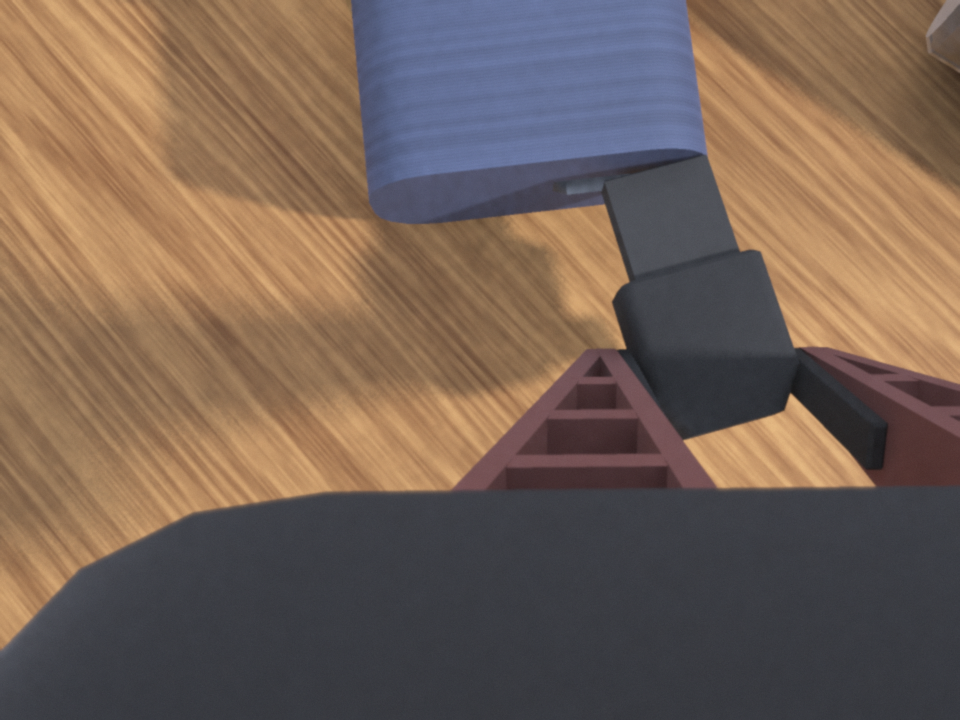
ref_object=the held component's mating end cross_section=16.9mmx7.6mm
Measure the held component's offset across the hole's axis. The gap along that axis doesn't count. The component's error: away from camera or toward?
Toward the camera.

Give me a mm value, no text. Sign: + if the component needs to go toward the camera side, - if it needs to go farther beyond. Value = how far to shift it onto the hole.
-5.8

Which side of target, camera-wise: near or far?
Near.

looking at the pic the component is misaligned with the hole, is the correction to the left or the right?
to the left

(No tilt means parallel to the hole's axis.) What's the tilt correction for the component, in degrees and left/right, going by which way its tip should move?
10° right
